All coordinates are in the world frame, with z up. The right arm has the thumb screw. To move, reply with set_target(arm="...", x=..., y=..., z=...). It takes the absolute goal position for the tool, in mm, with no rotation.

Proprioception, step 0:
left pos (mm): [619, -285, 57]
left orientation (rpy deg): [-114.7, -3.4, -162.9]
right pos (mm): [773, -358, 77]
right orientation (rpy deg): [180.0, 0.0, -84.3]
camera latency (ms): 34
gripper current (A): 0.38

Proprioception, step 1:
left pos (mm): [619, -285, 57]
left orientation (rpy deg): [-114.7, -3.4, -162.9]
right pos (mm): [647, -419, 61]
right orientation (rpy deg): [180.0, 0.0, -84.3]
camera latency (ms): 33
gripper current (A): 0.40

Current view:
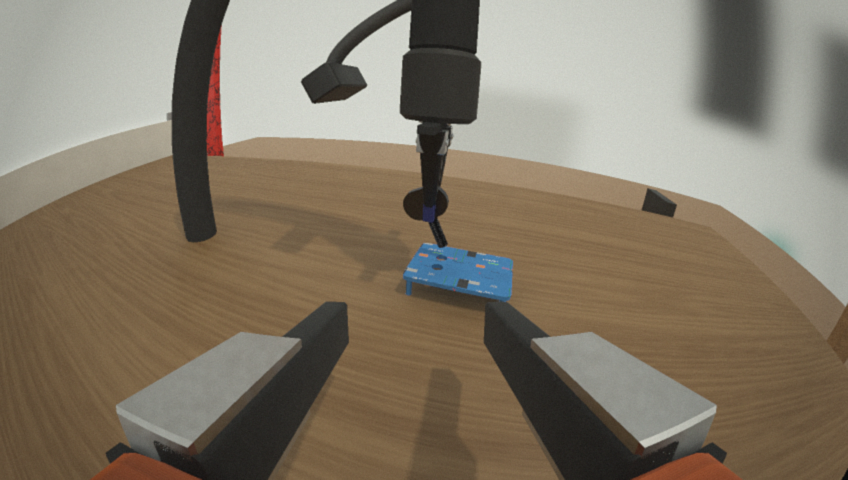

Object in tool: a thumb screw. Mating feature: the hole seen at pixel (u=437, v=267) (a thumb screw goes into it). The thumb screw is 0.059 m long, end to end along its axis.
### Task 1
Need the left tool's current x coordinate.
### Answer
619

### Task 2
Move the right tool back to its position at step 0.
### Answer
set_target(arm="right", x=773, y=-358, z=77)

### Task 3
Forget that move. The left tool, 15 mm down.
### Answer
set_target(arm="left", x=619, y=-285, z=42)
